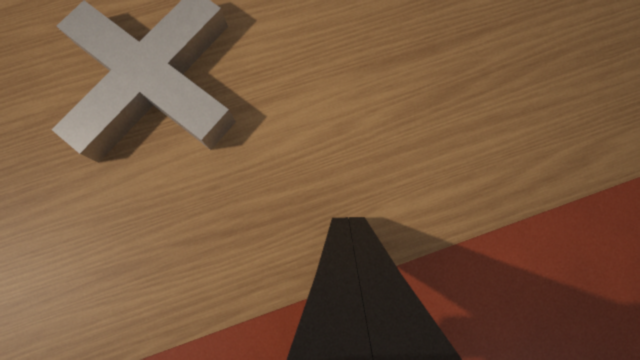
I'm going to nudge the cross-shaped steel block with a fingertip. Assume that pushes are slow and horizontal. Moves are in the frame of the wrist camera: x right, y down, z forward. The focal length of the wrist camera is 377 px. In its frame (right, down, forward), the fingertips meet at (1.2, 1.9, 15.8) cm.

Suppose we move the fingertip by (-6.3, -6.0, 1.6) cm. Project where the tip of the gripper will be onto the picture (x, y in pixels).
(209, 90)

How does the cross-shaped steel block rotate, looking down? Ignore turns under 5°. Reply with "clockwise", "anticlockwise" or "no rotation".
anticlockwise

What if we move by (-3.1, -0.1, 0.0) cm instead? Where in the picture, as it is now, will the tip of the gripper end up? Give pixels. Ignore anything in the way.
(274, 221)

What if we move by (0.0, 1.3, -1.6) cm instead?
(351, 263)

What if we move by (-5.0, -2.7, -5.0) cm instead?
(187, 150)
